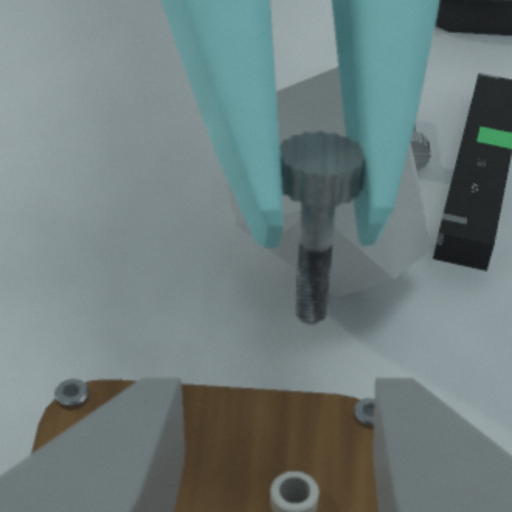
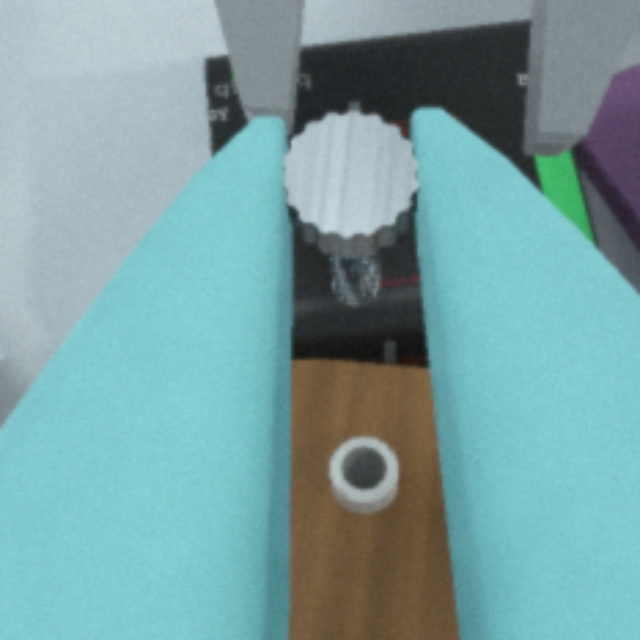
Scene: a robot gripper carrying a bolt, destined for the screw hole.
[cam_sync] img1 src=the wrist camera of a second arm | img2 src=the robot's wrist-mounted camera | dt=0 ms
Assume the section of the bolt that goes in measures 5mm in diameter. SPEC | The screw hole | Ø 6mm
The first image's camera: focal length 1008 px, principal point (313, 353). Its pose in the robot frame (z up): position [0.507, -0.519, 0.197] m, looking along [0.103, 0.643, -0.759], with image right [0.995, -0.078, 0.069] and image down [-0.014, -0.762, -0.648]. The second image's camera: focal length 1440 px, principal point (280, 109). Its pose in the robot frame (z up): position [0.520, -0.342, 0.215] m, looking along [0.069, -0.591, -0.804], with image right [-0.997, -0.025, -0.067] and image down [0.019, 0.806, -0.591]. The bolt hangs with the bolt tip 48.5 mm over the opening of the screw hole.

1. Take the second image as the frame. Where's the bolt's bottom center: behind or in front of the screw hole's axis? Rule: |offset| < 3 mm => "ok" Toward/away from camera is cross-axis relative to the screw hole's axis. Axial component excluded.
ok

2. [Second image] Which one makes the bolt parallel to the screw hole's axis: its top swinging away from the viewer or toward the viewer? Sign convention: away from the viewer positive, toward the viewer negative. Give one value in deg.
9
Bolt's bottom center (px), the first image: (310, 315)
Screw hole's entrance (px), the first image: (294, 490)
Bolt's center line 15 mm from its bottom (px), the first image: (316, 232)
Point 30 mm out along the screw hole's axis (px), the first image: (304, 391)
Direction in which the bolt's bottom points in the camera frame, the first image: [-0.05, 0.76, 0.65]
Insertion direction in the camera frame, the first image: [-0.07, 0.65, 0.76]
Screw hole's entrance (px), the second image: (363, 468)
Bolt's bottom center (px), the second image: (356, 284)
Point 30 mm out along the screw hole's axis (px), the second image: (358, 364)
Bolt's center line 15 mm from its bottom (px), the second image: (353, 229)
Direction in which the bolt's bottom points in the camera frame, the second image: [0.07, 0.46, 0.89]
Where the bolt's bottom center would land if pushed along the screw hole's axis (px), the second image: (365, 468)
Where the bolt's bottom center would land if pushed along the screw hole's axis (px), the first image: (293, 490)

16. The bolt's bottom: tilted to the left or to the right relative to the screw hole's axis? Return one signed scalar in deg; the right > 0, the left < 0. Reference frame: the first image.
1
